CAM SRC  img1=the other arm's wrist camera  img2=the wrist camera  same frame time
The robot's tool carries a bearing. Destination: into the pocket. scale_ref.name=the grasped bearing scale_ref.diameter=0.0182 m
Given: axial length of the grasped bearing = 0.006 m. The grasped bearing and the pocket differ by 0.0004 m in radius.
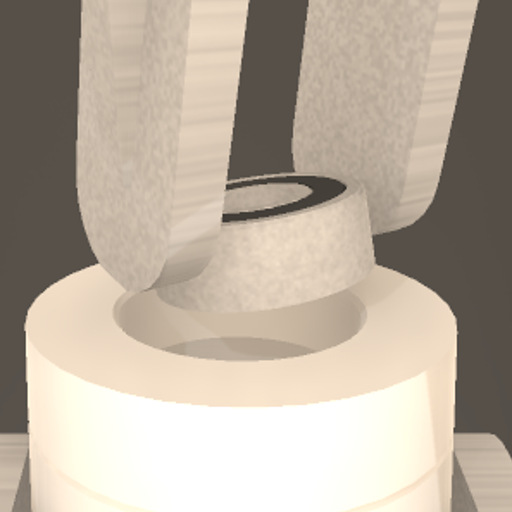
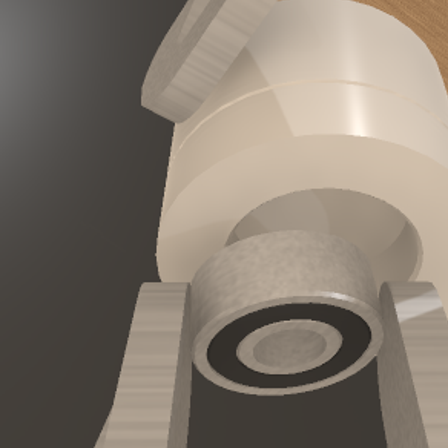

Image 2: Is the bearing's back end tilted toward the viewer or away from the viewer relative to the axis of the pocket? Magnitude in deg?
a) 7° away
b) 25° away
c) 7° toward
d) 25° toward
a

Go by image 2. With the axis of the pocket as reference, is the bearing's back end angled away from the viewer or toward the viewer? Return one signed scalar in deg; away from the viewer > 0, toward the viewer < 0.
7

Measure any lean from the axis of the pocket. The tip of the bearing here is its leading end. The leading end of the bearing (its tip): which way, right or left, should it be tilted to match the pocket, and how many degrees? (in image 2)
Right, 5°

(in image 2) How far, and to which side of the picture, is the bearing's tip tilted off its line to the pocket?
5° to the left

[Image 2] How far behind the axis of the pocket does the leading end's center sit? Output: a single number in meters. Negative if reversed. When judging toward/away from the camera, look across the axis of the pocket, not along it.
0.0017

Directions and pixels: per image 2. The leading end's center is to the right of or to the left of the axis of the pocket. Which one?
left

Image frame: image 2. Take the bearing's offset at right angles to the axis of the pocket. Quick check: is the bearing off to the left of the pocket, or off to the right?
It's off to the left.
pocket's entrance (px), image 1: (239, 307)
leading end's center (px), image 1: (264, 272)
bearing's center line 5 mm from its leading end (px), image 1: (255, 214)
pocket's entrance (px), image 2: (322, 260)
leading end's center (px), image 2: (281, 286)
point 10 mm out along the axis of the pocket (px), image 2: (329, 352)
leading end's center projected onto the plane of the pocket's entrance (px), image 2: (281, 273)
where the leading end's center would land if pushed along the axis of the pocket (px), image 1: (264, 290)

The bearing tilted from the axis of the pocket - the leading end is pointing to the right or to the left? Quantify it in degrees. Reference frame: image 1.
right, 9°

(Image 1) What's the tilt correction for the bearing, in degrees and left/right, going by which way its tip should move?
9° left

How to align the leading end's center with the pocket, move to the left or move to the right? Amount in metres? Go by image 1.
left, 0.0020 m

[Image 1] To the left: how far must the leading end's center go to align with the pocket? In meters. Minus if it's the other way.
0.0020
